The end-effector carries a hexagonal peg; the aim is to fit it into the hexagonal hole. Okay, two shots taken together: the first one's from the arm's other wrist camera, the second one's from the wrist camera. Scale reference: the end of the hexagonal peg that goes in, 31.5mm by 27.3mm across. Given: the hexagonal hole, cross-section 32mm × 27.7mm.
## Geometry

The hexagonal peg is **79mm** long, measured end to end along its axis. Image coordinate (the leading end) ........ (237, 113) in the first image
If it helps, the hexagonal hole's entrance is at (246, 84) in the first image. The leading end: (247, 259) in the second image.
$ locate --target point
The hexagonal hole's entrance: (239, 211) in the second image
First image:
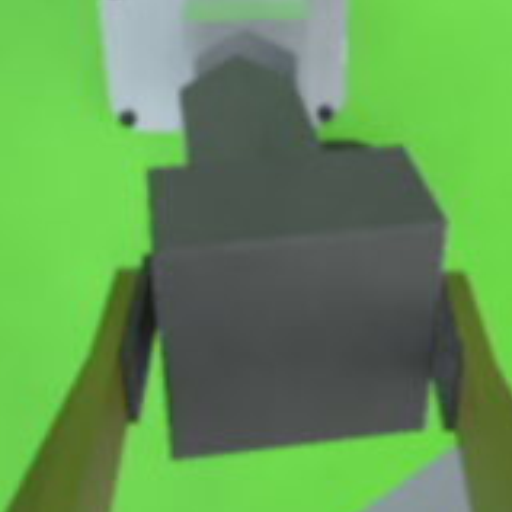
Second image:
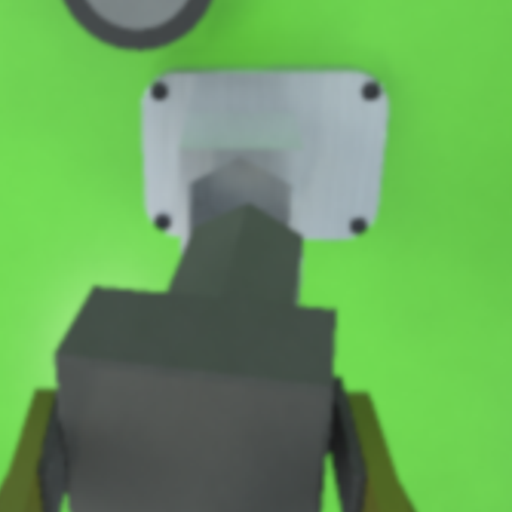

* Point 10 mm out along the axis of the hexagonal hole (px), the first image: (246, 102)
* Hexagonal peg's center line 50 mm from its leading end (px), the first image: (271, 241)
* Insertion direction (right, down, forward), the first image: [0.02, -0.46, 0.89]
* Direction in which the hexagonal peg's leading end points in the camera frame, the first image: [-0.11, -0.46, 0.88]
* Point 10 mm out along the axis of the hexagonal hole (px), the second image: (238, 228)
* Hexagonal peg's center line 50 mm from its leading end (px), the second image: (215, 378)
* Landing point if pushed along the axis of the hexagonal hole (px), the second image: (246, 221)
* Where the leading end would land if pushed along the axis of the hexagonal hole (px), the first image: (237, 74)
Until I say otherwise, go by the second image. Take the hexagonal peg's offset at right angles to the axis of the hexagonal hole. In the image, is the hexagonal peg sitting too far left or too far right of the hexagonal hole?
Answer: Right
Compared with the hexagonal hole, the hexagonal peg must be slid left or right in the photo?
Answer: Left
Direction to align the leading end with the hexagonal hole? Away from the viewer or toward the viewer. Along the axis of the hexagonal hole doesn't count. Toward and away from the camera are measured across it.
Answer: Toward
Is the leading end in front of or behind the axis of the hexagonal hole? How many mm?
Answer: Behind, 2.9 mm
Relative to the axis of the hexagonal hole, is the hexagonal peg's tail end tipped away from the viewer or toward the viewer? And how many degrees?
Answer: Toward, 1 degree
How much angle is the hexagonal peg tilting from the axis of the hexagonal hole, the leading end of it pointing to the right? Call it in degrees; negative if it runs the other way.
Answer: 7
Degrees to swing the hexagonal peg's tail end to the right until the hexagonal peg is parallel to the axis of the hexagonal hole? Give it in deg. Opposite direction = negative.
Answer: 7
